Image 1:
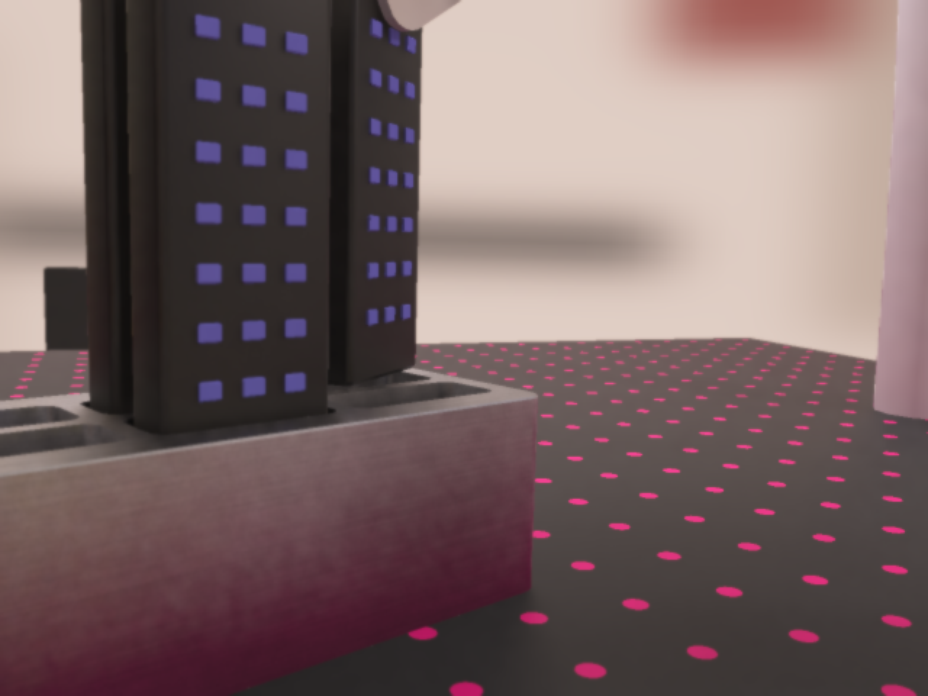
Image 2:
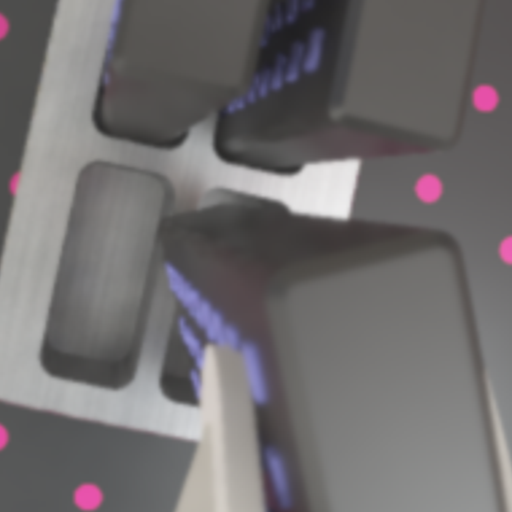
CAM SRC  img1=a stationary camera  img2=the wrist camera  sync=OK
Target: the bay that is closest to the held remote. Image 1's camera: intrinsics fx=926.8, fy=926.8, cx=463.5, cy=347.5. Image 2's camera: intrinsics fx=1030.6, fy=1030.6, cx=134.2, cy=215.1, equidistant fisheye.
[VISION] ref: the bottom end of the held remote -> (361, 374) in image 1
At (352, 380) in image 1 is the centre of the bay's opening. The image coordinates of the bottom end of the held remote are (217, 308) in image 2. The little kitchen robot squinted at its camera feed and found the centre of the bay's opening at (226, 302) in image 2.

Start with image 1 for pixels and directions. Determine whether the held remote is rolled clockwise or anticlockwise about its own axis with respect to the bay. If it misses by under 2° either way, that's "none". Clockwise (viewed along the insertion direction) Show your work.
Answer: Across its tip, its midline runs from (340, 372) to (382, 376)
Matched to the bay, that would run from (347, 371) to (375, 378)
So it's rolled about 26° anticlockwise
Final answer: Anticlockwise
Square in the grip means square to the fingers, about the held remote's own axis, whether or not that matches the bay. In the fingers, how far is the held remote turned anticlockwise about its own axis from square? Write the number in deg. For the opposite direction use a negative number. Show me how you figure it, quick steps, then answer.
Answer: Across its tip, its midline runs from (340, 372) to (382, 376)
Square in the fingers, that would run from (343, 372) to (379, 377)
So it's rolled about 13° anticlockwise
Final answer: +13
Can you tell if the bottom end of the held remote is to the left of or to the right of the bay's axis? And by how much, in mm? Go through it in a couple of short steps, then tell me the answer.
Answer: Tip at (361, 374), bay at (352, 380)
Gap along the axis ≈ 1.8 mm
Pushed straight in, it lands at (361, 381)
Its miss has a component of 8.6 px to the right
Scale that way ≈ 3.67 px/mm
Offset = 8.6 / 3.67 = 2.3 mm
Final answer: 2.3 mm right
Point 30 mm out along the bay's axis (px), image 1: (354, 271)
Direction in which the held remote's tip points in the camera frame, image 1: [-0.03, 0.99, 0.12]
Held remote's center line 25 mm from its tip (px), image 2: (234, 325)
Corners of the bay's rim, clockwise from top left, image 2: (202, 182), (298, 204), (249, 417), (154, 399)
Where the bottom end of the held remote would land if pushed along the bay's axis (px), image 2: (216, 307)
